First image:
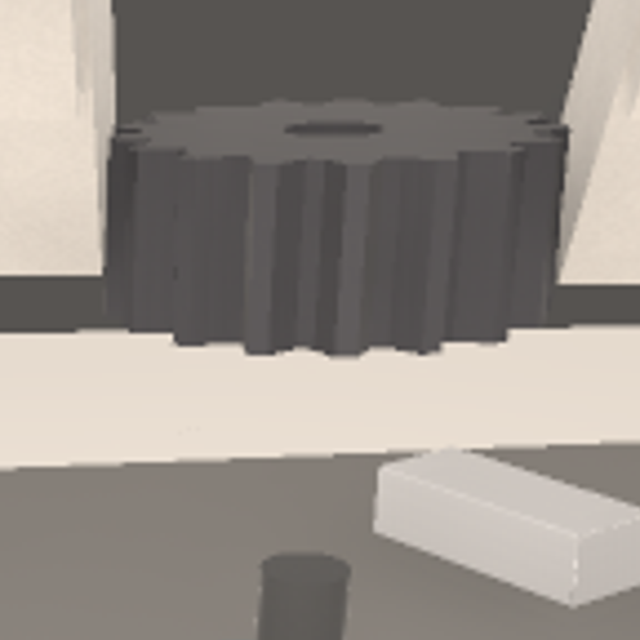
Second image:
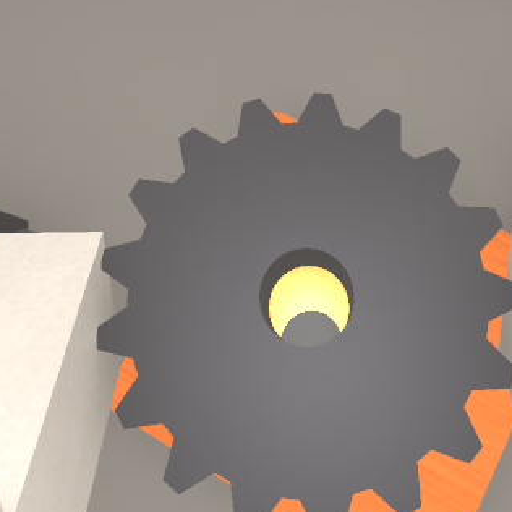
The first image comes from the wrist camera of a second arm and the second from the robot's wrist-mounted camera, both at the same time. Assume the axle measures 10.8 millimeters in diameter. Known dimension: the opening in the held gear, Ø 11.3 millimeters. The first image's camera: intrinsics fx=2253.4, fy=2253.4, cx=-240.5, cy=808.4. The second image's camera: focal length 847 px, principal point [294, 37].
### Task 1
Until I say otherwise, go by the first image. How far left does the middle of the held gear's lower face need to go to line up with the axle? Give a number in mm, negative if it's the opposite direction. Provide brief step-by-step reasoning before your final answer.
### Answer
Leading end at [322, 307], axle at [305, 568]
Gap along the axis ≈ 30.3 mm
Pushed straight on, it lands at [302, 552]
Its miss has a component of 4.3 px left
Scale that way ≈ 8.43 px/mm
Offset = 4.3 / 8.43 = 0.5 mm
Answer: -0.5

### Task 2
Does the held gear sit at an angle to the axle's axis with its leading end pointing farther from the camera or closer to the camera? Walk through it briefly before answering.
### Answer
If it were straight, the held gear would be seen about 75° from end-on
It's seen about 78° from end-on
Its back end leans 78 - 75 = 3° farther from the camera, so its leading end points closer to the camera
Answer: Closer

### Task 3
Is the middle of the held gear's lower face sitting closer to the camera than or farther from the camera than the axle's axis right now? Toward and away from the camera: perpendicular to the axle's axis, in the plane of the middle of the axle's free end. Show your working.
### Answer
Leading end at [322, 307], axle at [305, 568]
Gap along the axis ≈ 30.3 mm
Pushed straight on, it lands at [302, 552]
Its miss has a component of 15.9 px farther from the camera
Scale that way ≈ 2.93 px/mm
Offset = 15.9 / 2.93 = 5.4 mm
Answer: Farther
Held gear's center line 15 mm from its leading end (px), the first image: [330, 175]
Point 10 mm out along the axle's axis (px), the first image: [312, 489]
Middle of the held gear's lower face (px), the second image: [309, 307]
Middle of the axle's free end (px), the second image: [311, 343]
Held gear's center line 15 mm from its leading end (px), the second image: [307, 299]
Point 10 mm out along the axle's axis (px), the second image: [311, 344]
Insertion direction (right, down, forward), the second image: [0.02, 0.32, 0.95]
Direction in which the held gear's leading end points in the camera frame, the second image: [0.03, 0.36, 0.93]
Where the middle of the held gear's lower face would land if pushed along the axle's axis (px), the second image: [309, 310]
